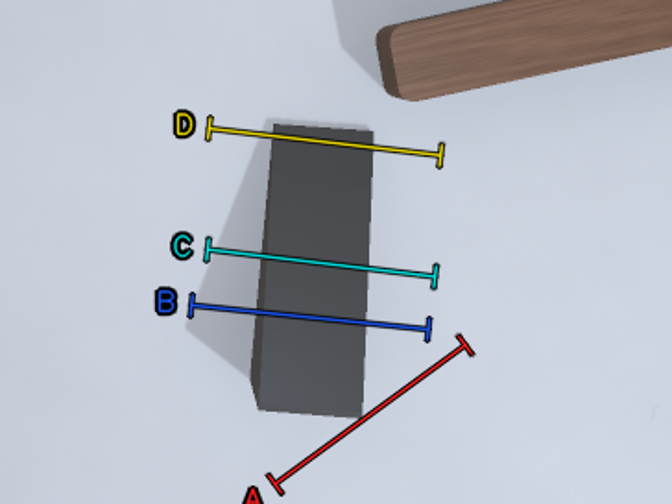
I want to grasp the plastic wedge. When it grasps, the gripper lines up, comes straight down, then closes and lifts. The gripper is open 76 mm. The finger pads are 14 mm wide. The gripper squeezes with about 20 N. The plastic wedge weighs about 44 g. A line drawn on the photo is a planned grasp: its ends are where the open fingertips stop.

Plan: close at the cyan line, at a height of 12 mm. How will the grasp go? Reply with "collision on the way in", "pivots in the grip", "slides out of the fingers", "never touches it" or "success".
success
